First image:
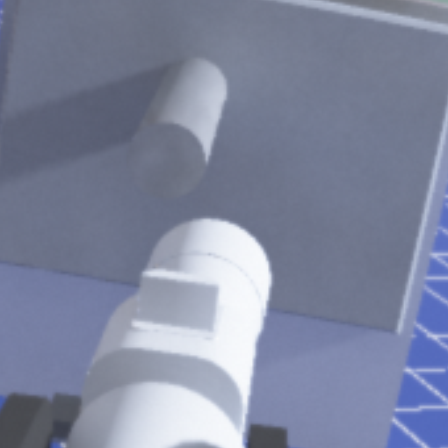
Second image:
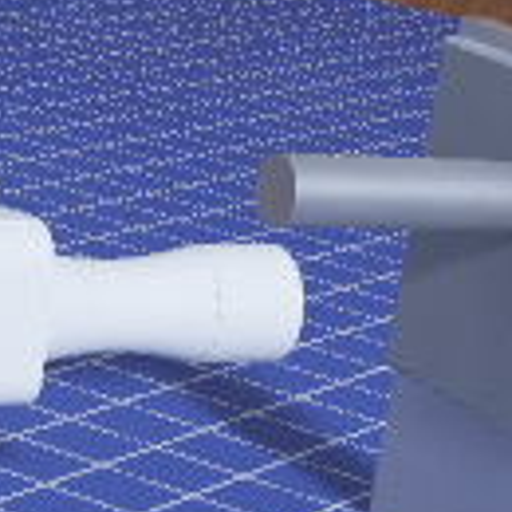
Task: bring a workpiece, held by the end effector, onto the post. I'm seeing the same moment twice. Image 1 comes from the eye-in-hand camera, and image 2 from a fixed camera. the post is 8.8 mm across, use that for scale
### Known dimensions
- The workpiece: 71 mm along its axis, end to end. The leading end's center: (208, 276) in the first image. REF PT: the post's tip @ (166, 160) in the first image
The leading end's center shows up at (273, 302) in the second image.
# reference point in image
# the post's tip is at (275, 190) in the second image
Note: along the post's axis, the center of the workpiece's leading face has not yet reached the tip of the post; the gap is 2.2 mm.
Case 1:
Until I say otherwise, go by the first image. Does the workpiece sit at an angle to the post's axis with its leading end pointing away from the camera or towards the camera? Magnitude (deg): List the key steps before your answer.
Leading end at (208, 276)
30 mm back along its center line: (177, 389)
If it were straight, that would be at (186, 381)
The difference has a component of 10.6 px away from the camera
At about 9.85 px/mm, that's 10.6 / 9.85 = 1.1 mm
Its back end leans asin(1.1 / 30) = 2° that way, so its leading end points towards the camera
=> Towards, 2 degrees
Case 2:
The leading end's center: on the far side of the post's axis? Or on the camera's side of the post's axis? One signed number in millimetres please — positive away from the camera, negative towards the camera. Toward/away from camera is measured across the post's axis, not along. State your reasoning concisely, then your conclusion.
The first image: leading end at (208, 276), post at (166, 160)
The second image: leading end at (273, 302), post at (275, 190)
Let g be the gap along the axis, d the offset away from the first image's camera, and s the offset to the right in the first image
s ≈ 8.1 mm
In the first image it looks 10.3 mm out along the axis: 0.27 g + 0.96 d - 0.09 s = 10.3
In the second image it looks -0.3 mm out along the axis: 0.83 g + 0.19 d - 0.52 s = -0.3
Solving: g = 2.2 mm, d = 10.9 mm
=> 10.9
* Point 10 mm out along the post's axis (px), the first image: (156, 184)
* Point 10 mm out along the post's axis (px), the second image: (202, 188)
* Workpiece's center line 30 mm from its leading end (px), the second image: (43, 307)
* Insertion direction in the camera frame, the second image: [0.89, 0.01, 0.46]
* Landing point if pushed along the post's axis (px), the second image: (289, 302)
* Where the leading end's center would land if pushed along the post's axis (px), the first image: (210, 269)
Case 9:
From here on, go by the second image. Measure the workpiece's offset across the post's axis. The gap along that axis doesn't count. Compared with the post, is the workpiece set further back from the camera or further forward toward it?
Further forward
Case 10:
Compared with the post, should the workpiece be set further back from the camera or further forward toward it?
Further back
